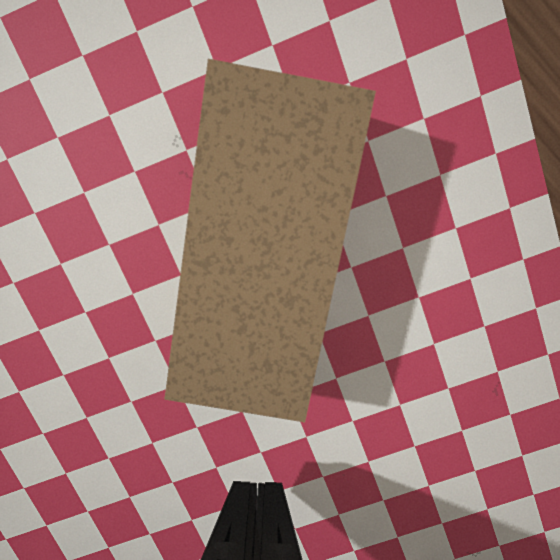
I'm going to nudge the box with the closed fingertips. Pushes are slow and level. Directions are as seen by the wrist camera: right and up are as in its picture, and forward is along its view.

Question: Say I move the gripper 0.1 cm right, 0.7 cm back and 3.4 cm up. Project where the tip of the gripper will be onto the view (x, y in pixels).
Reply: [260, 370]

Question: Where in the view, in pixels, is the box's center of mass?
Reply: [263, 251]

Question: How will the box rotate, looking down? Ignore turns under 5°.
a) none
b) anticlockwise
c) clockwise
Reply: a
